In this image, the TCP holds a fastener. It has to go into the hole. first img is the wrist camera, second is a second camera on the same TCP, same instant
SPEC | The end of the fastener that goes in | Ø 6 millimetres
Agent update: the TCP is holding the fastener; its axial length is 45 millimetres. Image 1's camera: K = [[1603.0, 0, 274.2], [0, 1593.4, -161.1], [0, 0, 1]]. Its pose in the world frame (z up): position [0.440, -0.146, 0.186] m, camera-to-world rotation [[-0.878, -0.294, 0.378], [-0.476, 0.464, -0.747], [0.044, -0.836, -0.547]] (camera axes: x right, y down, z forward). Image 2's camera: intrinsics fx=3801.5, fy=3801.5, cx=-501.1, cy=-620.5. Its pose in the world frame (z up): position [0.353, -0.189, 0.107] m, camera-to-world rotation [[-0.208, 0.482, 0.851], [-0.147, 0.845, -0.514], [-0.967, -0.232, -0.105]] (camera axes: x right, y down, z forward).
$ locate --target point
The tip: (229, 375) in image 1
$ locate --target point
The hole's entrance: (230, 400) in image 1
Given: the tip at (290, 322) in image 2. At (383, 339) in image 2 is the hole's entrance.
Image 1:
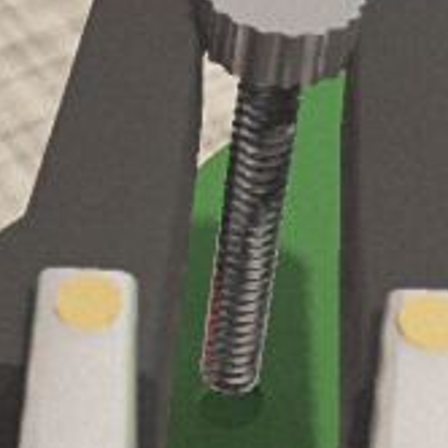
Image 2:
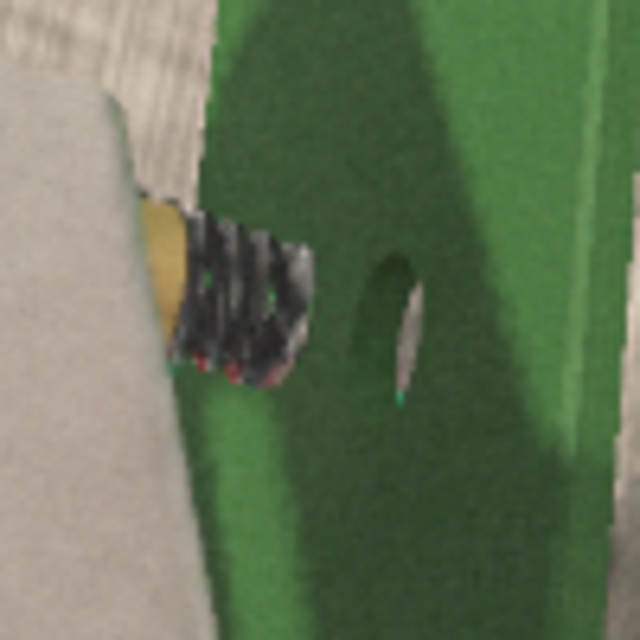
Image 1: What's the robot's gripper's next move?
Swing the fastener's tail end 4° to the left and 7° toward the viewer, pivoting on its tip. Then slide it straight in.
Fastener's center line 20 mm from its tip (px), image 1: (251, 217)
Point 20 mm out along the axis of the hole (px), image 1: (236, 263)
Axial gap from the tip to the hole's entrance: 3.7 mm
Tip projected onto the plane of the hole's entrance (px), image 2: (380, 342)
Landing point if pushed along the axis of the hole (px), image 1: (228, 399)
